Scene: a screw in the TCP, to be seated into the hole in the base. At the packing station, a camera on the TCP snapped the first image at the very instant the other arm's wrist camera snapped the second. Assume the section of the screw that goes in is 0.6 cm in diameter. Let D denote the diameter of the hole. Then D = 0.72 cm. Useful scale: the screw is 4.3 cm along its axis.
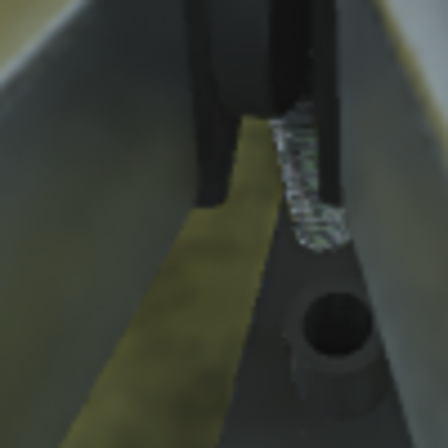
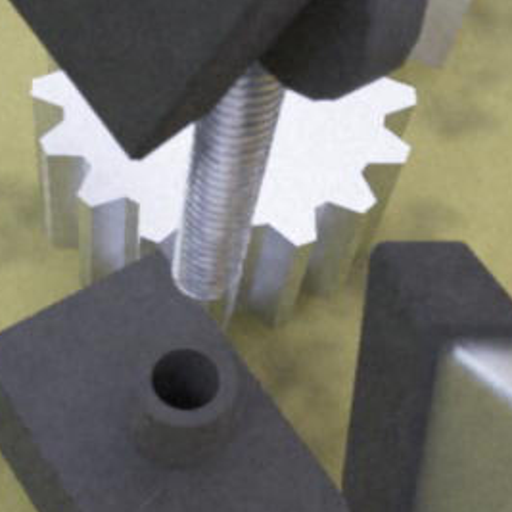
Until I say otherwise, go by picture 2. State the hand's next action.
It's lined up and straight, so slide it straight in.
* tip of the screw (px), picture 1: [326, 223]
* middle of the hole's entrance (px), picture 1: [337, 324]
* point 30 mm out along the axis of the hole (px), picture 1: [320, 172]
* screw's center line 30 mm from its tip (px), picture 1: [290, 18]
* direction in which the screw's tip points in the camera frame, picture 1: [0.04, 0.62, 0.78]
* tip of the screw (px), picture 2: [204, 273]
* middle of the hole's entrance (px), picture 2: [185, 379]
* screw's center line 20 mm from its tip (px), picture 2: [237, 114]
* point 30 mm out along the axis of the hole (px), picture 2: [213, 209]
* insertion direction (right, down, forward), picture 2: [-0.01, 0.41, 0.91]
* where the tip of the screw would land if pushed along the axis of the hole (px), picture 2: [186, 380]
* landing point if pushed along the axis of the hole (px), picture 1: [337, 322]
